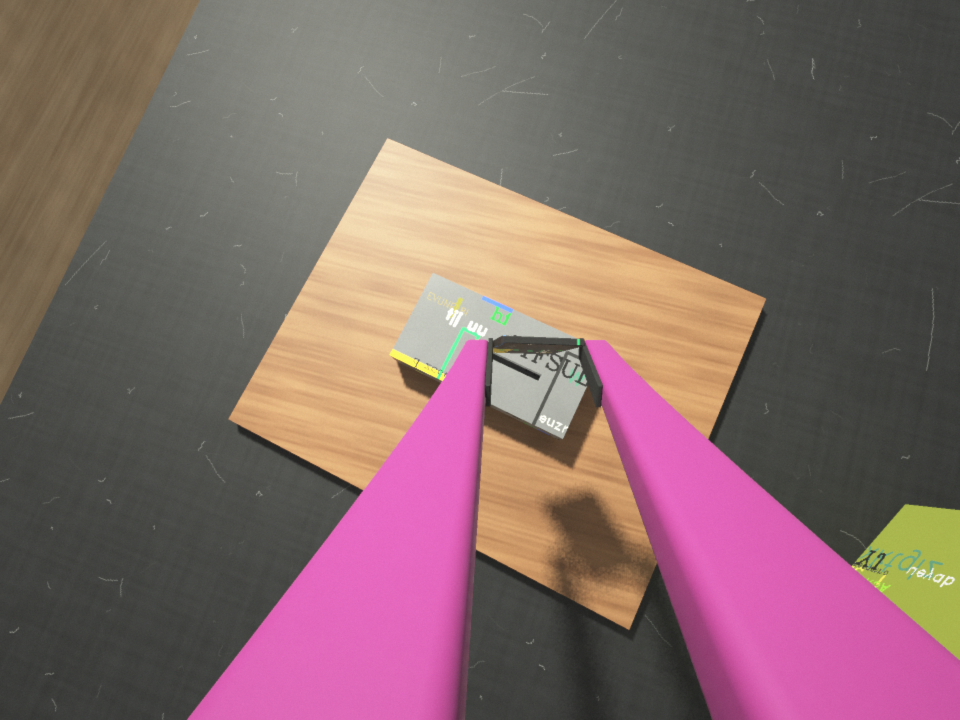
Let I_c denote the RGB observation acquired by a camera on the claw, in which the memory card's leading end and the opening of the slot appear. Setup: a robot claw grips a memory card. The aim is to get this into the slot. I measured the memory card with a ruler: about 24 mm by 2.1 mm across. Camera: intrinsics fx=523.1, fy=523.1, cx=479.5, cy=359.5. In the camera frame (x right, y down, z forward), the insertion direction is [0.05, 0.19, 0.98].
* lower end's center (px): x=516, y=350
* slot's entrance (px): x=513, y=365
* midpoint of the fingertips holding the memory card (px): x=535, y=347
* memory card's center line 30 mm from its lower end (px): x=542, y=341
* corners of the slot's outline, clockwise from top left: x=489, y=351, x=540, y=375, x=538, y=380, x=486, y=356
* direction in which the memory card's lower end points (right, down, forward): [-0.18, 0.07, 0.98]
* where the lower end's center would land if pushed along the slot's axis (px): x=514, y=372
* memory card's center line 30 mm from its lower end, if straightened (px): x=518, y=328
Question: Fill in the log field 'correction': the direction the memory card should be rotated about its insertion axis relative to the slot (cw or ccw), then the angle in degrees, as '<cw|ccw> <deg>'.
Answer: cw 26
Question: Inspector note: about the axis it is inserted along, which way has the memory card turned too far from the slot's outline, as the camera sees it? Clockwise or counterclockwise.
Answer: counterclockwise
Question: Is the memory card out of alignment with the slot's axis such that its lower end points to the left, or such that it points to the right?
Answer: left
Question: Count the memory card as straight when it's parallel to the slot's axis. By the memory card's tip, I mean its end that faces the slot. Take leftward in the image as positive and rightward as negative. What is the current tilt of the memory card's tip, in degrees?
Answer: 13°
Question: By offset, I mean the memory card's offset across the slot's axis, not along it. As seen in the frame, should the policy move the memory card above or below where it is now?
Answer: Above
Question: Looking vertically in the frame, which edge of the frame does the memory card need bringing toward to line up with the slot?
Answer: The top edge
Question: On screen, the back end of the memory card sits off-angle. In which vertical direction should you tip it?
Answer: Up
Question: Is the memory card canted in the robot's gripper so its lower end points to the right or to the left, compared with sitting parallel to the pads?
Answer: left
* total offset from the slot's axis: 3 mm
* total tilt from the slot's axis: 15 degrees
